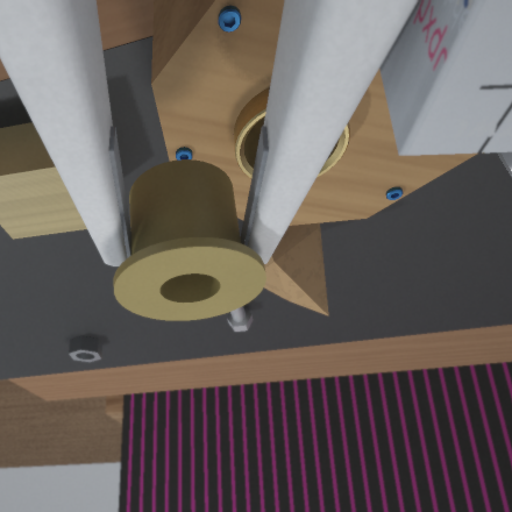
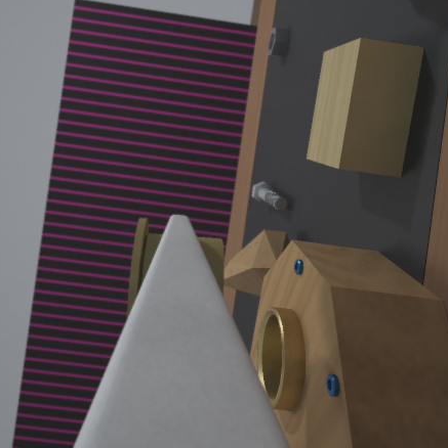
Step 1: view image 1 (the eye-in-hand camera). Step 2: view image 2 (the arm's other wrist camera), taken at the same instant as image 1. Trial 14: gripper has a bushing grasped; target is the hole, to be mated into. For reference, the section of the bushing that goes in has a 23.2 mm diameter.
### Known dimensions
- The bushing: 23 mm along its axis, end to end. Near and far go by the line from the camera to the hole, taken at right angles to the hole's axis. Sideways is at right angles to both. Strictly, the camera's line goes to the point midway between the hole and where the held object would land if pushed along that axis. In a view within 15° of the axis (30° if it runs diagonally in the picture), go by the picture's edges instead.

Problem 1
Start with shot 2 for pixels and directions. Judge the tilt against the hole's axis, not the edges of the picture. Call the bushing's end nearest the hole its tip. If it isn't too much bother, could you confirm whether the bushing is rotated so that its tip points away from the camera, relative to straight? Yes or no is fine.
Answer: No

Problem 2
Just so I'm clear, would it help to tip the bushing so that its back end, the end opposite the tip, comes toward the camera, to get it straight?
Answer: Yes

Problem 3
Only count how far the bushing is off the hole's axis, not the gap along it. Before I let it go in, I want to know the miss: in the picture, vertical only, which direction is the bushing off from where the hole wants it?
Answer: Up

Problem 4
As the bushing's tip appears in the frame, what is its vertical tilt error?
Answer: Tip tilted up

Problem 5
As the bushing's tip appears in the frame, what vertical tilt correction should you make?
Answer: Tip tilted down

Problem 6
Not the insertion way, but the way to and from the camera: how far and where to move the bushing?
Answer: 22 mm farther from the camera

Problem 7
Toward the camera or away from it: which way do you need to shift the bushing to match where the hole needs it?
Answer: Away

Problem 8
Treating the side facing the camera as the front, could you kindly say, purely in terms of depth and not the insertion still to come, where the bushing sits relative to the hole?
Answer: In front of it
